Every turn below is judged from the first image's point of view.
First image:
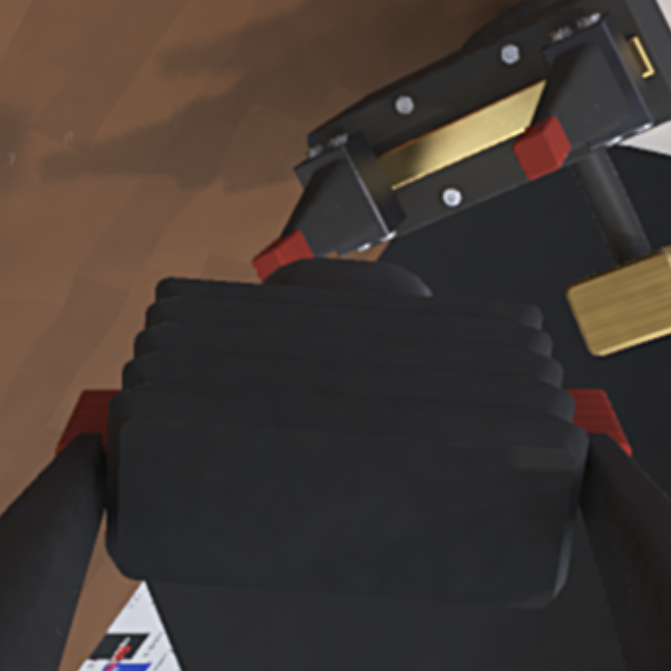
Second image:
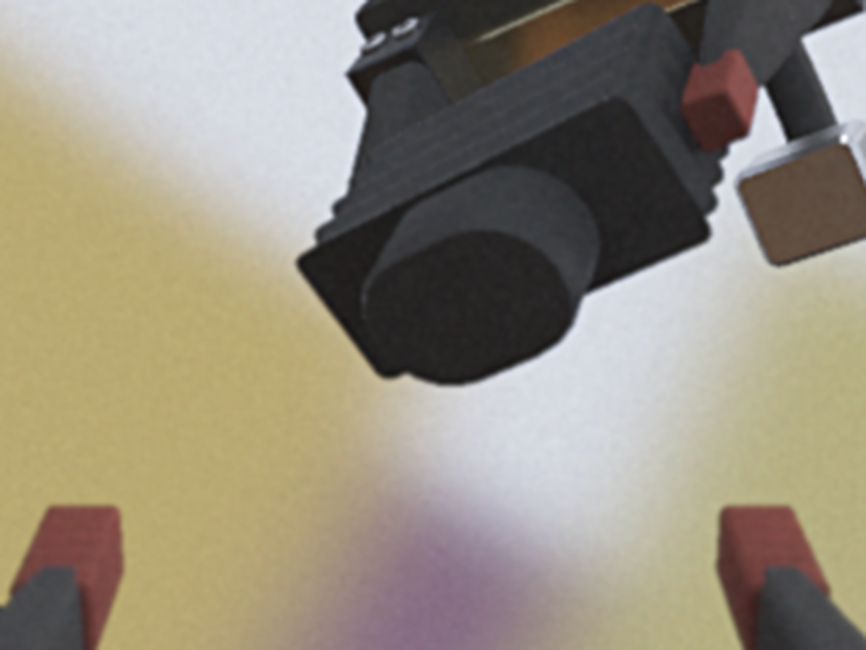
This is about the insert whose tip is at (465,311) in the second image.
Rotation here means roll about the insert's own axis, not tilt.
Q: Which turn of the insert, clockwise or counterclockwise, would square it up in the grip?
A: counterclockwise
